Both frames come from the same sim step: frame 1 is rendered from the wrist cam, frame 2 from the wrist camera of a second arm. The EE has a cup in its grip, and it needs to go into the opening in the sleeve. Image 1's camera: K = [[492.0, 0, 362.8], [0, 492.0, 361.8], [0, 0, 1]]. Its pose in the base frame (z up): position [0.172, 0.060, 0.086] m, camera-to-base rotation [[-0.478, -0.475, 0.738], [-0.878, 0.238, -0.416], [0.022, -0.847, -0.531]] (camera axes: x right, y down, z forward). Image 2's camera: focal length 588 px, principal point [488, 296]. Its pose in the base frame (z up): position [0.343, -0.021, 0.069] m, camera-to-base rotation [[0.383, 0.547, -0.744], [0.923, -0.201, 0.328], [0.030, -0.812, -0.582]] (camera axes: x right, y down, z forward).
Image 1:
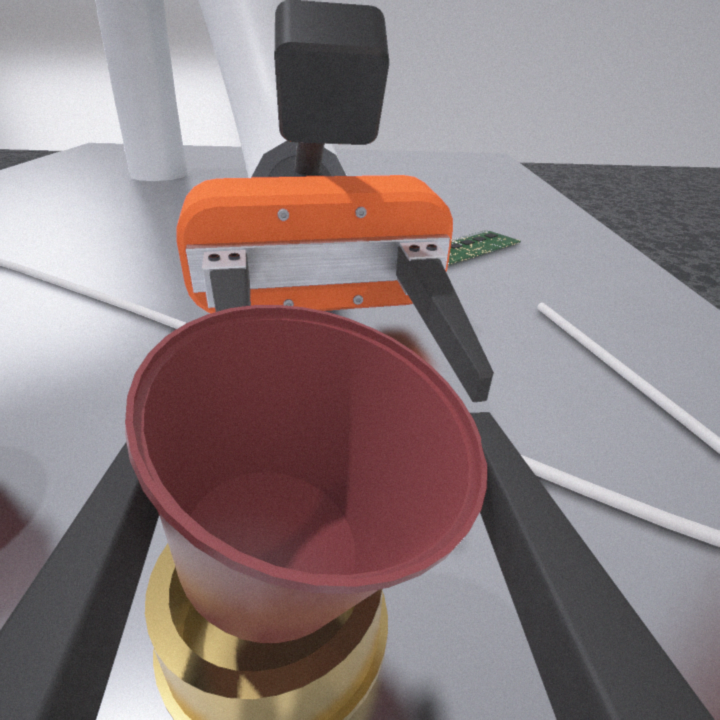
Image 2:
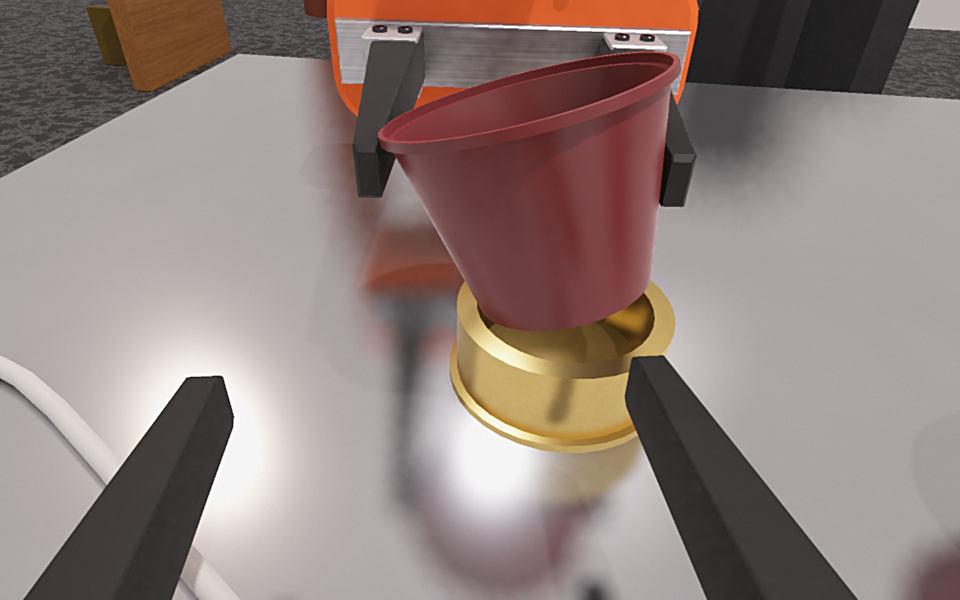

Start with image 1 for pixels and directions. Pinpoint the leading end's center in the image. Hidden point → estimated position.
[272, 545]
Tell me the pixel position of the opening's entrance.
[268, 571]
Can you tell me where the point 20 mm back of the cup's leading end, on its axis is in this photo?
[291, 493]
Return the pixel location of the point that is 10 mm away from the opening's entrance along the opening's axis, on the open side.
[264, 542]
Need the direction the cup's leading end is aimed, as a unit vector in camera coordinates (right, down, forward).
[-0.31, 0.74, 0.59]
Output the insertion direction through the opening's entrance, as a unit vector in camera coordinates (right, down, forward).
[-0.02, 0.85, 0.53]
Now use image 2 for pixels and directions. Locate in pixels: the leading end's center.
[563, 283]
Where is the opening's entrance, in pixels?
[564, 304]
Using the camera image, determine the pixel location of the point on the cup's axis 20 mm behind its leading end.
[546, 205]
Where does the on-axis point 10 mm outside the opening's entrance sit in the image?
[569, 270]
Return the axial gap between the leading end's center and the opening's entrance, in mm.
7.0
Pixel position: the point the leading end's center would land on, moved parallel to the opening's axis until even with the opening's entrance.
[560, 307]
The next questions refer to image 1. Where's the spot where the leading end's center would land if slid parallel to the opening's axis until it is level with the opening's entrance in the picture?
[274, 565]
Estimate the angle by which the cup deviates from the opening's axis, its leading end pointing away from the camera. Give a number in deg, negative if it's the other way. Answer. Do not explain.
+11
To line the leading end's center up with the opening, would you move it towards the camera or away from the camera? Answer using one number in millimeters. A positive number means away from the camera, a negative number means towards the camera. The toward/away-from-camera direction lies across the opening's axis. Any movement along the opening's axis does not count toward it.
-1.2
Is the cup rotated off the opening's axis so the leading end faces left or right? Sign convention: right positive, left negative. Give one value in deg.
-14
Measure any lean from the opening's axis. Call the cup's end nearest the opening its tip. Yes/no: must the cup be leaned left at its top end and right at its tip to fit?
yes
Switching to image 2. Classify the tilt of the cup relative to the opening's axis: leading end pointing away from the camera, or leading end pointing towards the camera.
Towards
